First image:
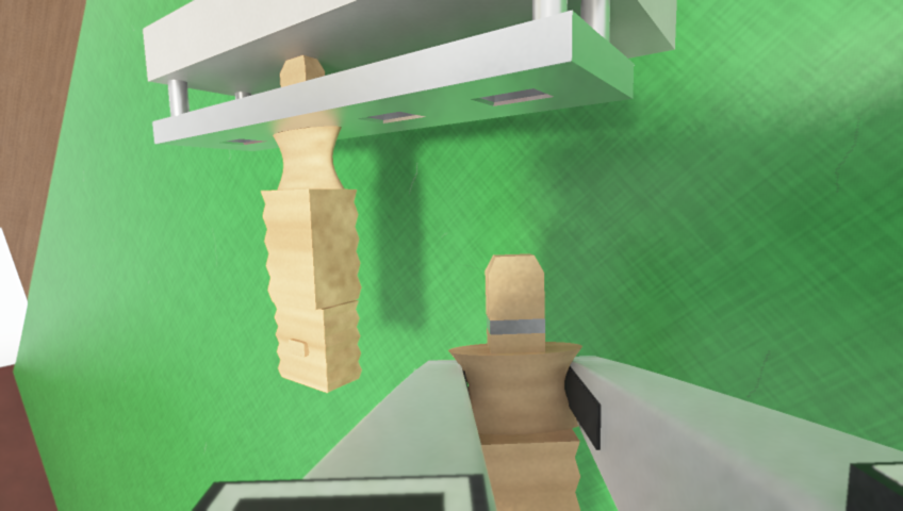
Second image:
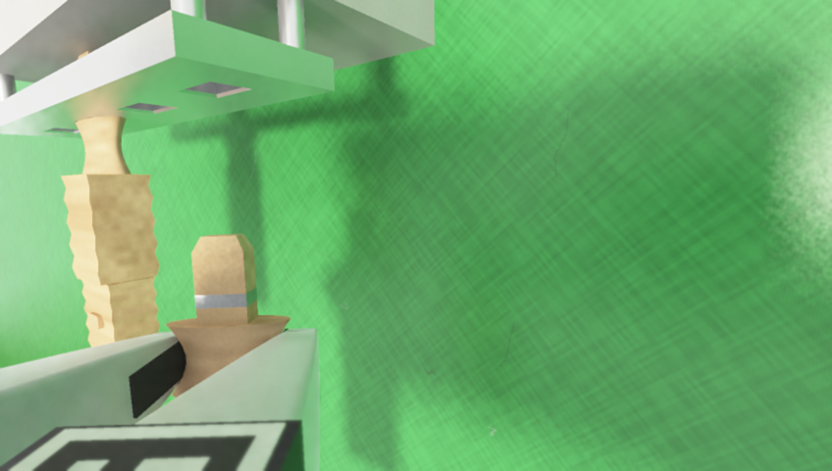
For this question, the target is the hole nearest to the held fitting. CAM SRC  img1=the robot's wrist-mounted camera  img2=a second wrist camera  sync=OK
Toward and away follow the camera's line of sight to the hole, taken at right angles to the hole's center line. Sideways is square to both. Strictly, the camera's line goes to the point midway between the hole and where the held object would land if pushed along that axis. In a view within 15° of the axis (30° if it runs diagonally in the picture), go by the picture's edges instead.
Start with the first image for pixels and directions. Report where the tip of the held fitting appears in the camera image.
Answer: [513, 255]

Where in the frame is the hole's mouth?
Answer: [511, 98]

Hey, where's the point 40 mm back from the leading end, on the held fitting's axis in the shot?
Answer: [517, 461]

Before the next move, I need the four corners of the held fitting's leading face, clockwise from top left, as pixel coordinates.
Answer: [493, 255], [529, 253], [534, 255], [496, 256]

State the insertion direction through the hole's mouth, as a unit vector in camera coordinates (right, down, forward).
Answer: [-0.02, -0.99, -0.13]

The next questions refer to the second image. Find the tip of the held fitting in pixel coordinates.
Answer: [222, 235]

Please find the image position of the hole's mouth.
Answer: [214, 90]

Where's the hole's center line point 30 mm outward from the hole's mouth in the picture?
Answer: [225, 241]

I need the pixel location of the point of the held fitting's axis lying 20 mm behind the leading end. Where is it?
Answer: [229, 332]

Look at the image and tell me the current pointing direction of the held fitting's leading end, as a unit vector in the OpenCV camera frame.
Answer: [-0.03, -1.00, -0.09]

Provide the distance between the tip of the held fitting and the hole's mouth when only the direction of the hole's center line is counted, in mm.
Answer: 28 mm

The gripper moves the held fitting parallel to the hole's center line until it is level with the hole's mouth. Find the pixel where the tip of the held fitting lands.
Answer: [211, 89]

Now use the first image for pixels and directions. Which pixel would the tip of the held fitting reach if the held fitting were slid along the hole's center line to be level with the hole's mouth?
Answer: [512, 96]

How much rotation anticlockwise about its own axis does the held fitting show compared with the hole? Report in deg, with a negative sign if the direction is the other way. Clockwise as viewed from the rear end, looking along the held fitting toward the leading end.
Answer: -36.9

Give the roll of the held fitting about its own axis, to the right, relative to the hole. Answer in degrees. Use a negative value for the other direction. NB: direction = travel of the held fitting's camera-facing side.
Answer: 36.9

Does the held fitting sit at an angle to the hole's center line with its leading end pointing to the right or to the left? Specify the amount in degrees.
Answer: left, 1.1 degrees

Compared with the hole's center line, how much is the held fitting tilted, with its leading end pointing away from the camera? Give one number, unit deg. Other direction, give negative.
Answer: 2.2

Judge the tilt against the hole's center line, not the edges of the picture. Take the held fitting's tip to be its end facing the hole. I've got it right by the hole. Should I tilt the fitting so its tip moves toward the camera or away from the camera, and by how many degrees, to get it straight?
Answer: Tip toward the camera, 2.2°

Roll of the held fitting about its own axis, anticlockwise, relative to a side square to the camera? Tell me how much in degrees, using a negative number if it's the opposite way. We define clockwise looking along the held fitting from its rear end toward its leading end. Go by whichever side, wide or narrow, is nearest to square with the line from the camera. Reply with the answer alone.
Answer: -9.3

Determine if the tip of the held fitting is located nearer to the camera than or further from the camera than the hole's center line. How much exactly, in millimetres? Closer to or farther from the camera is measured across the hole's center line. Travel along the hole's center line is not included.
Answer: nearer, 1 mm

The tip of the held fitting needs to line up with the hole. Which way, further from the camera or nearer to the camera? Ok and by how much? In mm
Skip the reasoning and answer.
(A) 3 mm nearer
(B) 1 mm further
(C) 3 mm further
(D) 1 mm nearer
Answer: B
